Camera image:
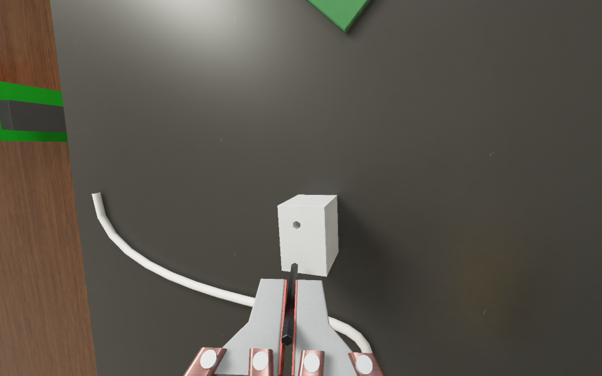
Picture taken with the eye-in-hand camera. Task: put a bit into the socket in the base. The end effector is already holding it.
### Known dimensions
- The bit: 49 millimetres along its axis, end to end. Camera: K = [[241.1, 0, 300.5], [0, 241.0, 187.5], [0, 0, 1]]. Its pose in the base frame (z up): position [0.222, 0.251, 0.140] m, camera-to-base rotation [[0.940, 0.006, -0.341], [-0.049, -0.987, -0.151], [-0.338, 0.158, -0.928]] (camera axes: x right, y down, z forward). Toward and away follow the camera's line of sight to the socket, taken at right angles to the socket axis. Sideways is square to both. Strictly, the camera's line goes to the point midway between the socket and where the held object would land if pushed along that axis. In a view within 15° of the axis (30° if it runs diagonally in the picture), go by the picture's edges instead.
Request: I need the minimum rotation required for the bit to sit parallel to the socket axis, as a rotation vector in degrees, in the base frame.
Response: [2, -19, 0]
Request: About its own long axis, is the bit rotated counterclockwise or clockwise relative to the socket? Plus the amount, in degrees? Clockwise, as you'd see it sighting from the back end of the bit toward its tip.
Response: Unclear from this view: probably between 19 deg clockwise and 16 deg counterclockwise. I'd look again from closer, or from another side.
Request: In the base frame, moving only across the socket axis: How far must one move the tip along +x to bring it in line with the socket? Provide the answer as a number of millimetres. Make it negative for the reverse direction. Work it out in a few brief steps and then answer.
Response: Move right ≈ -13.2 mm, along [0.73, -0.68, 0.00]
Move to the far side ≈ -14.7 mm, along [-0.68, -0.73, 0.00]
x: -13.2 × 0.73 + -14.7 × -0.68 = 0.4 mm
Final answer: 0.4
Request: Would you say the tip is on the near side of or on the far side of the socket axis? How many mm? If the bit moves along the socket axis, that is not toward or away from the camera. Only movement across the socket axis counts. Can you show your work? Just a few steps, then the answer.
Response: Tip at (294, 266), socket at (296, 225)
Gap along the axis ≈ 4.5 mm
Pushed straight in, it lands at (297, 262)
Its miss has a component of 25.2 px to the far side
Scale that way ≈ 1.72 px/mm
Offset = 25.2 / 1.72 = 14.7 mm
Final answer: far side, 14.7 mm
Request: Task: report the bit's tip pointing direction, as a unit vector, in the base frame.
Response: [-0.32, -0.03, -0.95]
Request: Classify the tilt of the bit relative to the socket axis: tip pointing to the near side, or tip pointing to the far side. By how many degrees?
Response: far side, 14 deg
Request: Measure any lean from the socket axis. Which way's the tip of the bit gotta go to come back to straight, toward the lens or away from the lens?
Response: Toward
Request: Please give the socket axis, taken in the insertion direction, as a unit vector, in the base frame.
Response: [0.00, 0.00, -1.00]
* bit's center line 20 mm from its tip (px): (292, 287)
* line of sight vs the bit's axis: 25 deg
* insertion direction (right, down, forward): [0.34, -0.16, 0.93]
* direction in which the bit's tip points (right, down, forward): [0.02, -0.12, 0.99]
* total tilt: 19 deg
